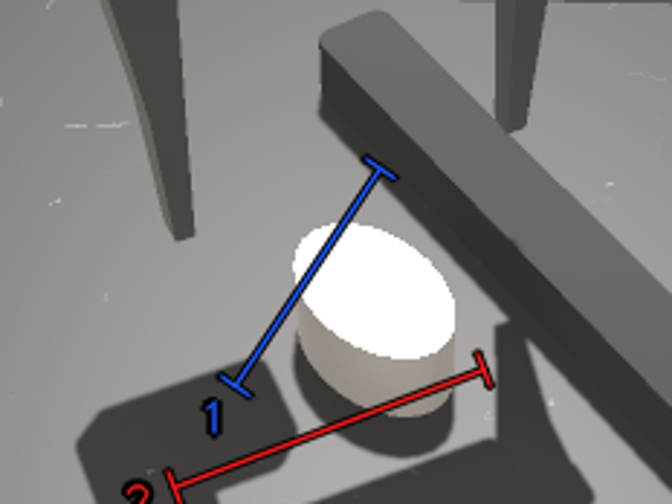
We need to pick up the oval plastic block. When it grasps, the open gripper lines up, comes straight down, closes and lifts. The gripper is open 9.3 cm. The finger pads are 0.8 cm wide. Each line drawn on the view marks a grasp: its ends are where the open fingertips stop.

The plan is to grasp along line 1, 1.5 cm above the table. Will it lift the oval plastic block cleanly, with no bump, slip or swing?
No.
